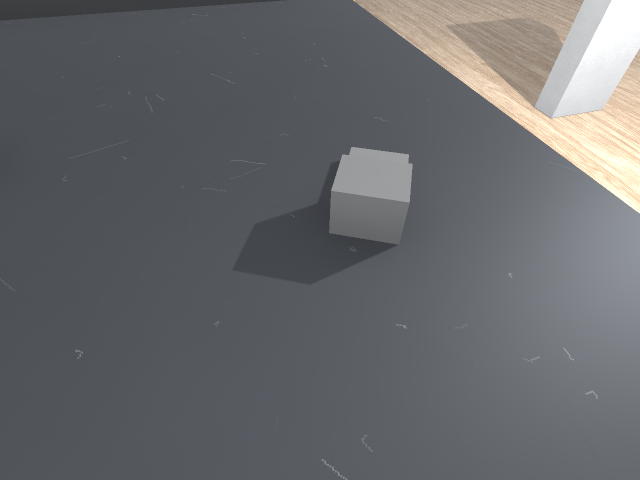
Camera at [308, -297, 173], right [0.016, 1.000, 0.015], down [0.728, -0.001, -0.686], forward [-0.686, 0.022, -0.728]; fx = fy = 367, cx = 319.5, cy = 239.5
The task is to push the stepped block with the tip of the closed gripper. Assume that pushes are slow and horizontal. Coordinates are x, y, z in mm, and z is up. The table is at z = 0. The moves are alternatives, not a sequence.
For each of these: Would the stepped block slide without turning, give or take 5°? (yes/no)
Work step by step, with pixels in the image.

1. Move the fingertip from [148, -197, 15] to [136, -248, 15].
Center of mass: [371, 191]
Path: [473, 227] to [388, 214]
Looking along the push, its line passes 21 mm left of the center of mass.
Pushing on the left turns it clockwise.
Answer: no

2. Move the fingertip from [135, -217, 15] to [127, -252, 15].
Center of mass: [371, 191]
Path: [436, 213] to [379, 204]
Looking along the push, its line passes 13 mm left of the center of mass.
Pushing on the left turns it clockwise.
Answer: no

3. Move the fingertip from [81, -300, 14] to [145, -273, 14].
Center of mass: [371, 191]
Path: [306, 164] to [349, 224]
Looking along the push, its line passes 29 mm right of the center of mass.
Pushing on the right turns it counterclockwise.
Answer: no

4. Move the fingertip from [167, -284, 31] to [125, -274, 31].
Center of mass: [371, 191]
Path: [334, 231] to [347, 183]
Looking along the push, its line passes 15 mm left of the center of mass.
Pushing on the left turns it clockwise.
Answer: no

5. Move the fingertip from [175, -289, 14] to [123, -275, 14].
Center of mass: [371, 191]
Path: [324, 262] to [344, 200]
Looking along the push, its line passes 16 mm left of the center of mass.
Pushing on the left turns it clockwise.
Answer: no

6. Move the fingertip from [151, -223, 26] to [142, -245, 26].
Center of mass: [371, 191]
Path: [436, 217] to [397, 206]
Looking along the push, its line passes 22 mm left of the center of mass.
Pushing on the left turns it clockwise.
Answer: no
